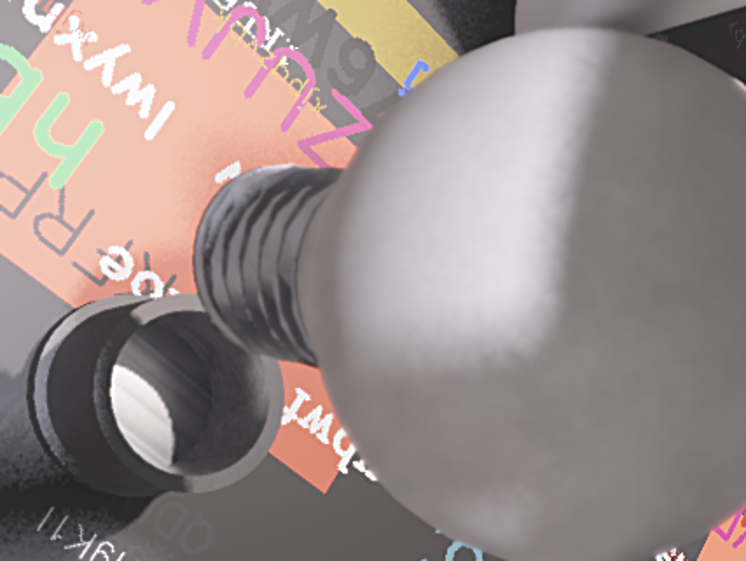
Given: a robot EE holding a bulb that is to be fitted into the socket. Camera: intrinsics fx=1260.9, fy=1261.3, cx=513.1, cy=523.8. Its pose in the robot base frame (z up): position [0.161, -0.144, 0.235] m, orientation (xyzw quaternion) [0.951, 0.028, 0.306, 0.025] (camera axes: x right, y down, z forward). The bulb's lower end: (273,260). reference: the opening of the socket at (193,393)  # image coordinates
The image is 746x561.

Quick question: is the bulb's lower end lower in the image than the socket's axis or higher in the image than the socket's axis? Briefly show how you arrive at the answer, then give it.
Leading end at (273,260), socket at (193,393)
Gap along the axis ≈ 42.4 mm
Pushed straight in, it lands at (162,287)
Its miss has a component of 109.5 px toward the top of the picture
Scale that way ≈ 6.18 px/mm
Offset = 109.5 / 6.18 = 17.7 mm
Answer: Higher
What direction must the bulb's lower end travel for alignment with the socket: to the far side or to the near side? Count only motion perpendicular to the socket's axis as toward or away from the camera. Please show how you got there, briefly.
Leading end at (273,260), socket at (193,393)
Gap along the axis ≈ 42.4 mm
Pushed straight in, it lands at (162,287)
Its miss has a component of 11.5 px to the near side
Scale that way ≈ 5.83 px/mm
Offset = 11.5 / 5.83 = 2.0 mm
Answer: Far side
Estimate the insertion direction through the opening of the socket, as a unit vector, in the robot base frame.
[0.00, 0.00, -1.00]
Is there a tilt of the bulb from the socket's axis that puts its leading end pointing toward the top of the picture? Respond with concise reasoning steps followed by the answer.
Leading end at (273,260)
50 mm back along its center line: (522,300)
If it were straight, that would be at (479,210)
The difference has a component of 93.6 px toward the bottom of the picture
At about 9.67 px/mm, that's 93.6 / 9.67 = 9.7 mm
Its tail end leans asin(9.7 / 50) = 11° that way, so its leading end points toward the top of the picture
Answer: Yes
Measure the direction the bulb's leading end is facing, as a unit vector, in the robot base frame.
[-0.14, 0.16, -0.98]
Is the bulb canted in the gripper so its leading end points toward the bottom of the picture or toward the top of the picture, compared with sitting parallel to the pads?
Up
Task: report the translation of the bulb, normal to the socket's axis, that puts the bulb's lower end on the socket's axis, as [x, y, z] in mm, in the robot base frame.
[6.4, -16.6, 0.0]
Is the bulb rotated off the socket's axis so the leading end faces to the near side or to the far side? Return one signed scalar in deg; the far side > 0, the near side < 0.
-6
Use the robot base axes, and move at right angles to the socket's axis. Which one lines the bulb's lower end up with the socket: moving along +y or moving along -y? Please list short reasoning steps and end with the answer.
Move toward the bottom of the picture ≈ 17.7 mm, along [0.25, -0.97, 0.00]
Move to the far side ≈ 2.0 mm, along [0.97, 0.25, 0.00]
y: 17.7 × -0.97 + 2.0 × 0.25 = -16.7 mm
Answer: -y
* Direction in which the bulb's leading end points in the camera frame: [-0.67, -0.23, 0.70]
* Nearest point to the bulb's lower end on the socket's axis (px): (308,388)
